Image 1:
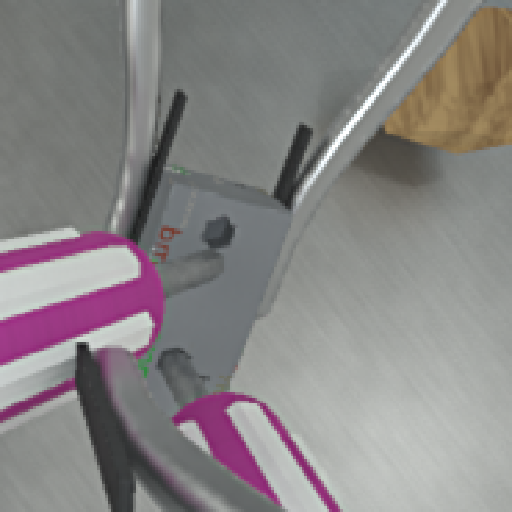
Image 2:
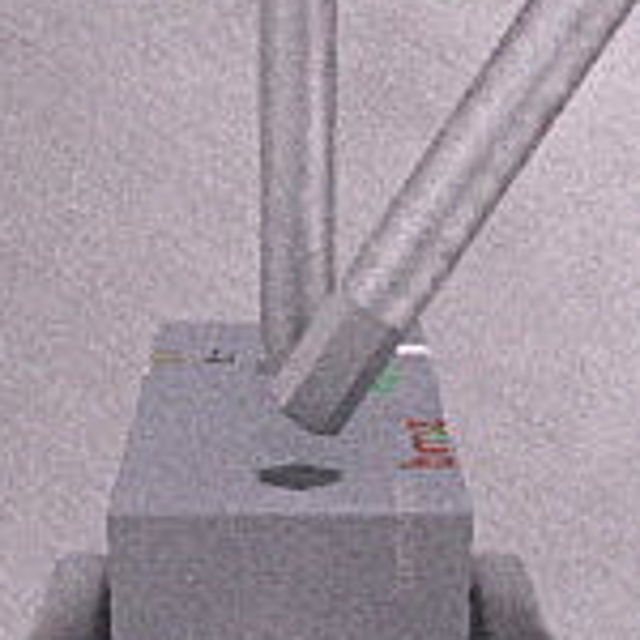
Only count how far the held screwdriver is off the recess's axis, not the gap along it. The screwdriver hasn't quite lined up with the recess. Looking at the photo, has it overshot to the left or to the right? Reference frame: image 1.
It has overshot to the left.

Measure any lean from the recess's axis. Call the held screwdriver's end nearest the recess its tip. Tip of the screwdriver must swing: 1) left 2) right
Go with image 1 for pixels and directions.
1

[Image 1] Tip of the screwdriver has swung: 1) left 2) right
2

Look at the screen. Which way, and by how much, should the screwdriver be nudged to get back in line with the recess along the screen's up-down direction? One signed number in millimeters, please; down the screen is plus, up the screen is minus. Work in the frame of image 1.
-6 mm

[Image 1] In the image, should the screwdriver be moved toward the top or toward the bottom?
Top

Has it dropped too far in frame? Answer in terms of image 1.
Yes

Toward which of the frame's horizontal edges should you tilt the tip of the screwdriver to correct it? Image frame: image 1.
Toward the top edge
